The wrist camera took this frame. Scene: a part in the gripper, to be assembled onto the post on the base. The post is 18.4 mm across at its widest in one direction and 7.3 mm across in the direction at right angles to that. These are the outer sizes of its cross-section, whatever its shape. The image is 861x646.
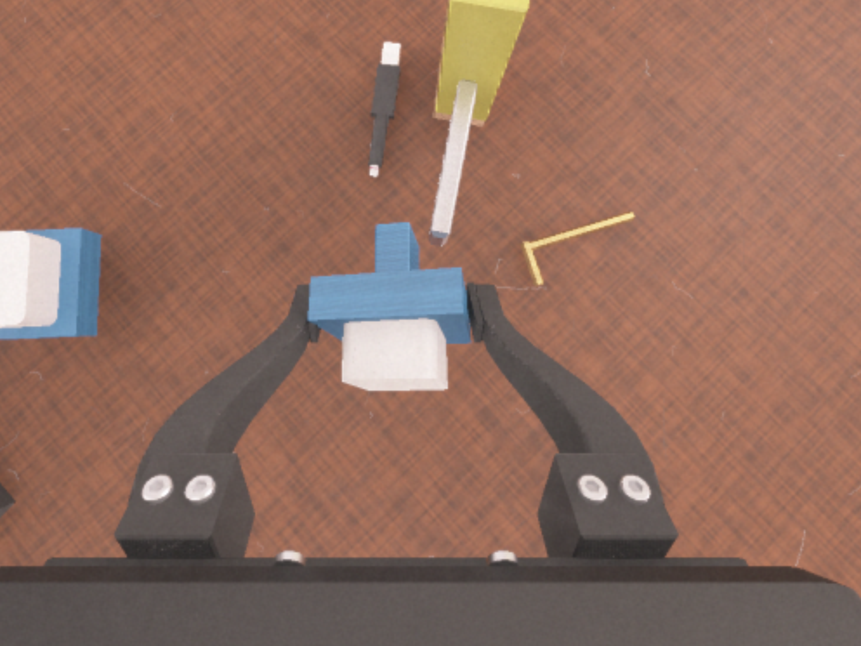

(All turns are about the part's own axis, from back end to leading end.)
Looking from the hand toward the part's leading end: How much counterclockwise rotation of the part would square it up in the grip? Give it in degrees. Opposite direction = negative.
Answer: -11.2
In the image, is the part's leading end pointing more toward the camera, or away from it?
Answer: Away
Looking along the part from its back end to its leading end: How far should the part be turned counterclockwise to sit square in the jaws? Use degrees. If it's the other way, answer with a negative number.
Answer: -11.2
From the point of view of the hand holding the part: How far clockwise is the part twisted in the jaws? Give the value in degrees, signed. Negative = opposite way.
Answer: -11.2
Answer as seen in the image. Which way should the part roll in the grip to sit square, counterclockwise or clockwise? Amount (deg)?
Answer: 11.2° clockwise
